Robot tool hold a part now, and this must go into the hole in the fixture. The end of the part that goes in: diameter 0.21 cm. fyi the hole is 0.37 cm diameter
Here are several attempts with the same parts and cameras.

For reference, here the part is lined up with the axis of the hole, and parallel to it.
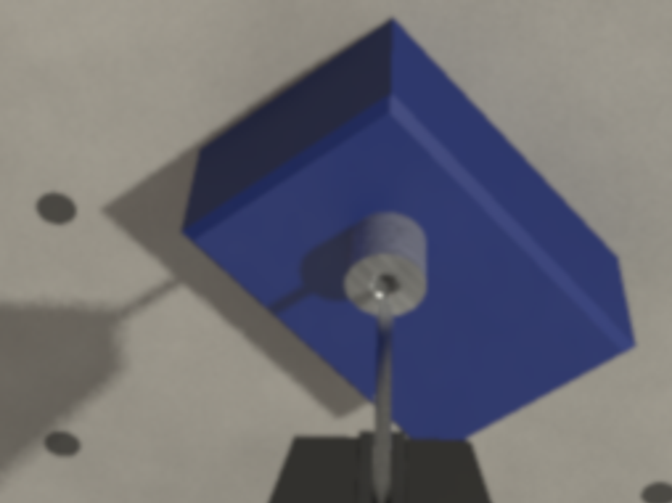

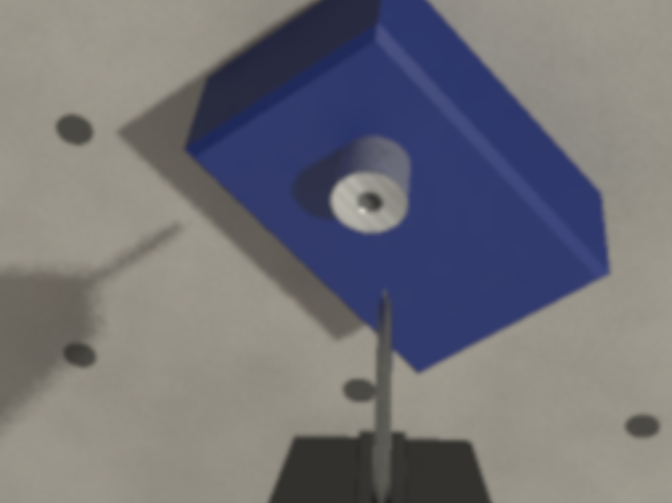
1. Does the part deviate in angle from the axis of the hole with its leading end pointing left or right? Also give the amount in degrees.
Left, 3°
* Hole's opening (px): [369, 202]
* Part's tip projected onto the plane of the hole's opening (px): [393, 210]
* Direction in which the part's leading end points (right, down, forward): [0.03, -0.47, 0.88]

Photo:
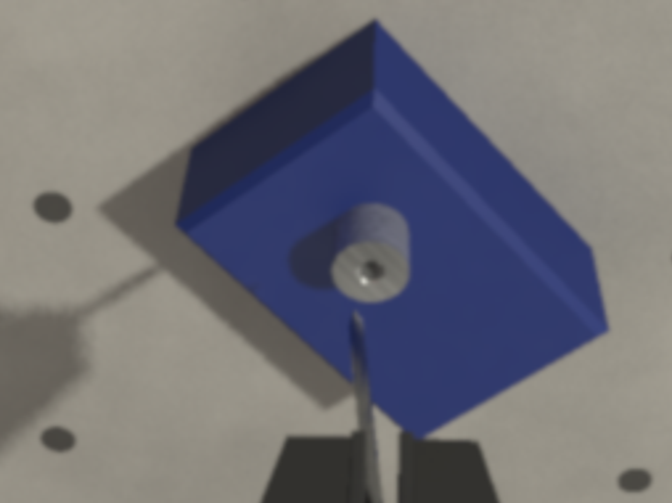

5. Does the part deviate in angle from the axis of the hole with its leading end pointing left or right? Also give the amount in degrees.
Left, 5°
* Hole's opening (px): [370, 272]
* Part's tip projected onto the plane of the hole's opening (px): [355, 263]
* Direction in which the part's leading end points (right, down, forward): [-0.07, -0.38, 0.92]

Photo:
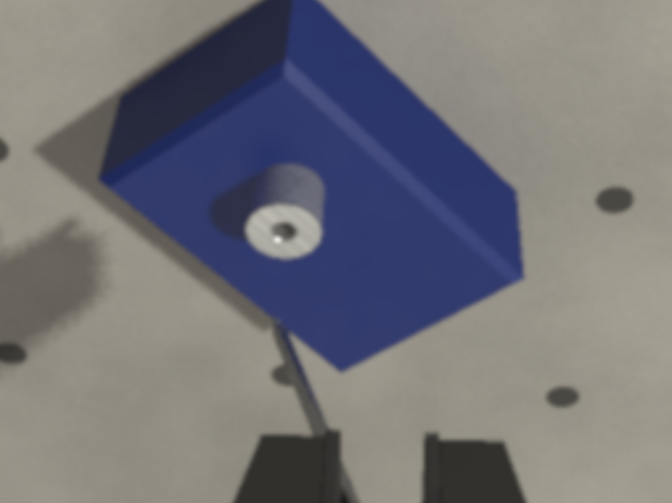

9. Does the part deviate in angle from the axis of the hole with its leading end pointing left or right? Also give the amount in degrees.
Left, 18°
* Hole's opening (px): [283, 231]
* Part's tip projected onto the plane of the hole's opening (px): [284, 219]
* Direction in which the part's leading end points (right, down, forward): [-0.31, -0.37, 0.88]

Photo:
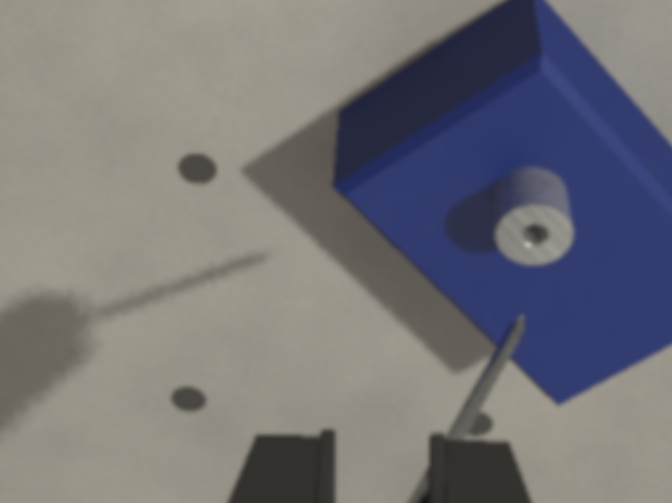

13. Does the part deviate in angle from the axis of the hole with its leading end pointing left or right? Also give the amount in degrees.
Right, 24°
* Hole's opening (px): [534, 235]
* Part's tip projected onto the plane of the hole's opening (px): [515, 237]
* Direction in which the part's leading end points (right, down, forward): [0.45, -0.40, 0.80]

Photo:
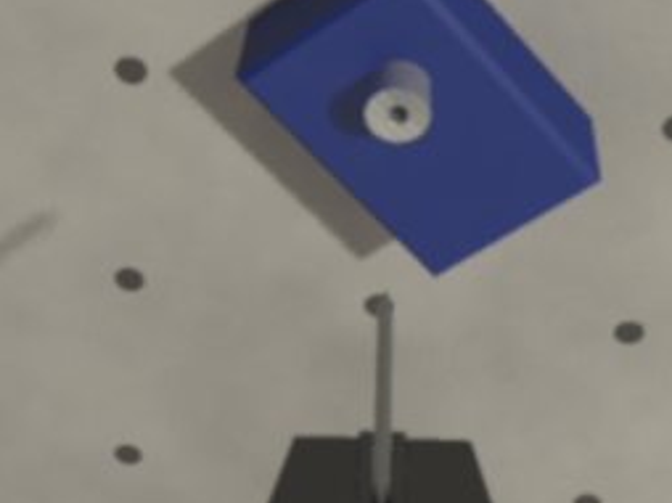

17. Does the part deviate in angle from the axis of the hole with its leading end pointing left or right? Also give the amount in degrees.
Left, 2°
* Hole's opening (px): [397, 115]
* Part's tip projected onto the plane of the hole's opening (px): [398, 81]
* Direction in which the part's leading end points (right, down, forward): [0.03, -0.47, 0.88]

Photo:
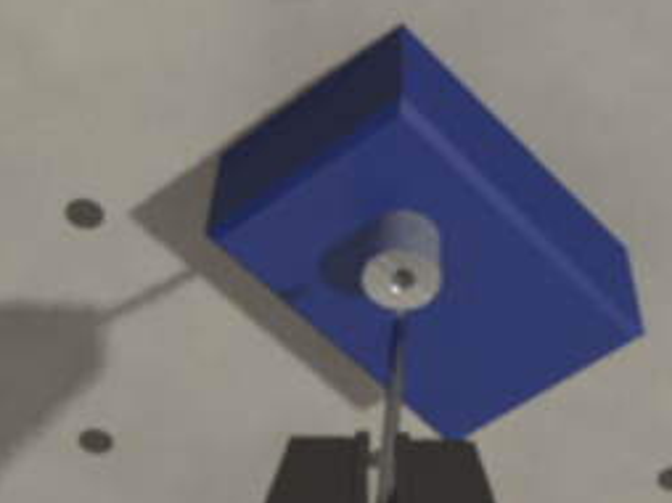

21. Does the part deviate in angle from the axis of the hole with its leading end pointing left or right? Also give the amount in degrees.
Right, 3°
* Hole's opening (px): [401, 280]
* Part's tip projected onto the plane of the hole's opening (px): [401, 268]
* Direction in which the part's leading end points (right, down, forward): [0.08, -0.40, 0.91]

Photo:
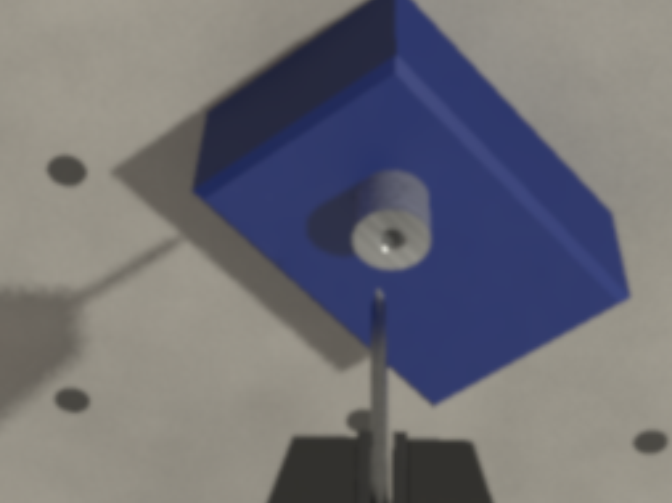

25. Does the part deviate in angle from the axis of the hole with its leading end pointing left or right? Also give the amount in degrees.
0°
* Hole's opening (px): [391, 240]
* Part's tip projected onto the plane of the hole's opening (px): [378, 242]
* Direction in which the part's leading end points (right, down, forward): [0.01, -0.48, 0.88]
